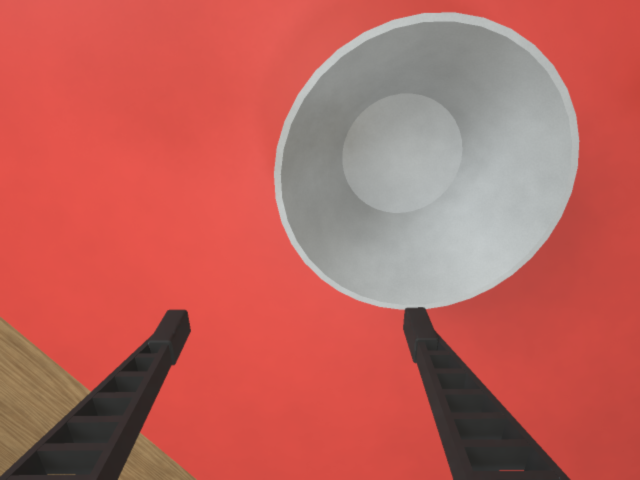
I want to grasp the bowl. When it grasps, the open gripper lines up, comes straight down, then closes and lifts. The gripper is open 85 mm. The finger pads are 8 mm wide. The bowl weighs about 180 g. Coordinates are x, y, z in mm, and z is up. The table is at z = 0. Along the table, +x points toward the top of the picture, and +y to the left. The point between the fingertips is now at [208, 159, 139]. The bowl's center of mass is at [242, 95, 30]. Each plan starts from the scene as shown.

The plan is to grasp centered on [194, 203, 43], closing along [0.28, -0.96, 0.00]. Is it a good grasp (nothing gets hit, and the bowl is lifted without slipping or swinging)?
No

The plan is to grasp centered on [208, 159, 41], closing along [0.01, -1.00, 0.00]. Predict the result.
It swings in the fingers, since they grip too far from its center of mass.

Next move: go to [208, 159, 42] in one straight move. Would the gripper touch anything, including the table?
No
